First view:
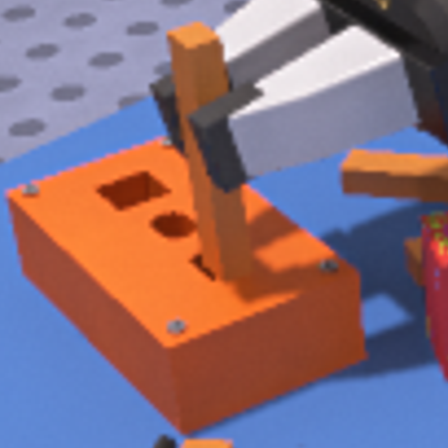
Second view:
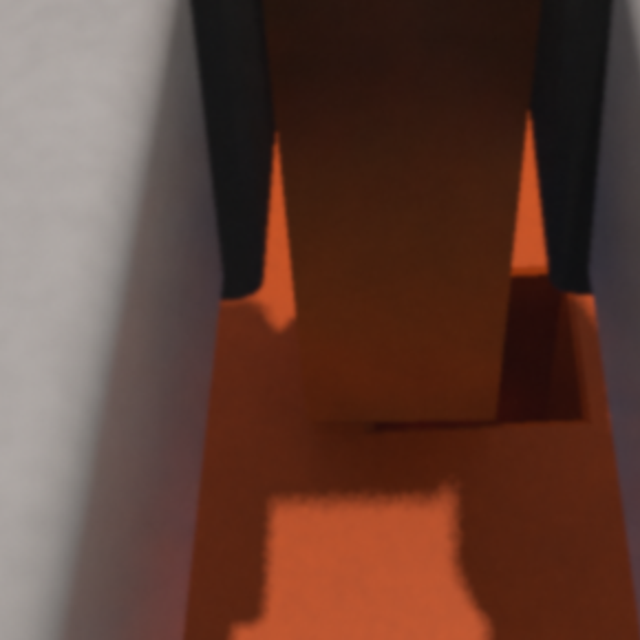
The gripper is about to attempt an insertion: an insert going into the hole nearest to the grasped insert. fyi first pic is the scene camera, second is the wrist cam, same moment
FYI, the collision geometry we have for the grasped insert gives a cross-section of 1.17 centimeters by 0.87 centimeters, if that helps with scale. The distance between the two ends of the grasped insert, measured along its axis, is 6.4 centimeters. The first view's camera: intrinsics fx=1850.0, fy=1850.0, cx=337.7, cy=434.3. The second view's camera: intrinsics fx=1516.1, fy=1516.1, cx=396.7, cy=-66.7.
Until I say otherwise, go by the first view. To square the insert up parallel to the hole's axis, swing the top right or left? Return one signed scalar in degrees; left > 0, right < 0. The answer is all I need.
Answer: -1

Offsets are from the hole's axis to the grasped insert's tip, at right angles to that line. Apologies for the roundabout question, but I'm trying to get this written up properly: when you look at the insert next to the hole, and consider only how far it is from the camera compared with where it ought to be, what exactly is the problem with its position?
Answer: It's too close to the camera

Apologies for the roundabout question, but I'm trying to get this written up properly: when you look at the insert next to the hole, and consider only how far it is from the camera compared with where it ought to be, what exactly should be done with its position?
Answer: Move it farther from the camera

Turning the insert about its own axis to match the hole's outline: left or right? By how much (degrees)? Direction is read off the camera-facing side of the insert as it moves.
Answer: Right, 2°

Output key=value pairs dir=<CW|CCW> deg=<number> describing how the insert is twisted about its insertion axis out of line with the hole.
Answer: dir=CW deg=2

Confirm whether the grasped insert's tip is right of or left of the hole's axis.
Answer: Right

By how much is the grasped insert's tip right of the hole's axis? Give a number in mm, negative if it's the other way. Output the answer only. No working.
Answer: 2.5

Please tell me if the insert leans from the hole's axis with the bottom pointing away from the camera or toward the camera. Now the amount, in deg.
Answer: Toward, 1°
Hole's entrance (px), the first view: [217, 262]
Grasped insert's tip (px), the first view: [228, 268]
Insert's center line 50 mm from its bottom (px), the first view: [201, 87]
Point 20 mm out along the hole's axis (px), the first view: [208, 193]
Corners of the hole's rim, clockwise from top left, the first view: [187, 258], [222, 245], [247, 266], [212, 280]
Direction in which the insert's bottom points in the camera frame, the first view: [0.09, 0.80, 0.59]
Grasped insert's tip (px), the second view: [400, 356]
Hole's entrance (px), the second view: [471, 346]
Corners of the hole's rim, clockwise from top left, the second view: [365, 278], [565, 270], [584, 417], [370, 427]
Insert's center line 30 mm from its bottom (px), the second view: [400, 74]
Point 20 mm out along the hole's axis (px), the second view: [479, 176]
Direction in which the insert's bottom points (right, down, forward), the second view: [0.00, 0.67, 0.74]
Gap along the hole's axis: 0.3 mm
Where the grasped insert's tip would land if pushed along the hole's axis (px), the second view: [400, 358]
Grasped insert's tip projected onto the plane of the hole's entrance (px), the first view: [228, 269]

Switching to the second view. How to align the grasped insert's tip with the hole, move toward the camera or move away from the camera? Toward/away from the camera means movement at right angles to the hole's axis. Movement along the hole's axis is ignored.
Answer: Away
